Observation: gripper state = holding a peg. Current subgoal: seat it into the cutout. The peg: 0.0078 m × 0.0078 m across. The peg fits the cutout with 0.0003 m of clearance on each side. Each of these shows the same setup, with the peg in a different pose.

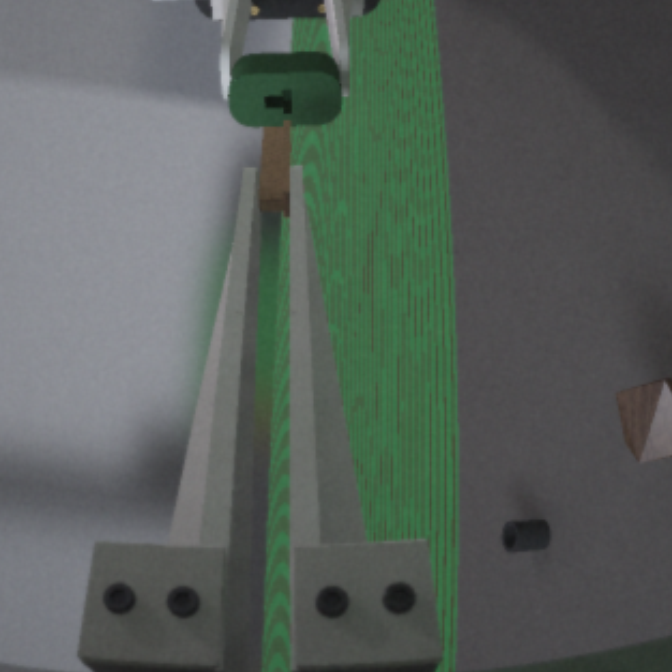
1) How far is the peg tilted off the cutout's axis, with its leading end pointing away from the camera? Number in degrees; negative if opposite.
0.0
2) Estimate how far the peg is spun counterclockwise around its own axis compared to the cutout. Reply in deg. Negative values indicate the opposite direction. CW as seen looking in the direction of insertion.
0.0
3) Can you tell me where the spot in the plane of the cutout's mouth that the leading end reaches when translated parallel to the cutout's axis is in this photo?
[278, 102]
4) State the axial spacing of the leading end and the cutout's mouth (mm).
18.4 mm

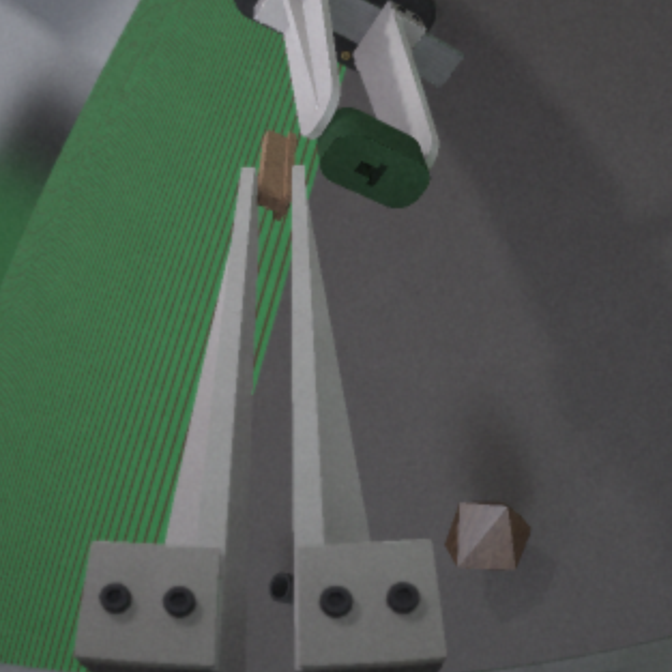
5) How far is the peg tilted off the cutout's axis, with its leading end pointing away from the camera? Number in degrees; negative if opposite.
6.7
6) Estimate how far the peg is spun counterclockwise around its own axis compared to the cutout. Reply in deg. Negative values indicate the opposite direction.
3.1
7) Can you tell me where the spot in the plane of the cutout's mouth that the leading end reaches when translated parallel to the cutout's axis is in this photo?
[278, 137]
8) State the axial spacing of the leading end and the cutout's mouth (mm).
0.9 mm
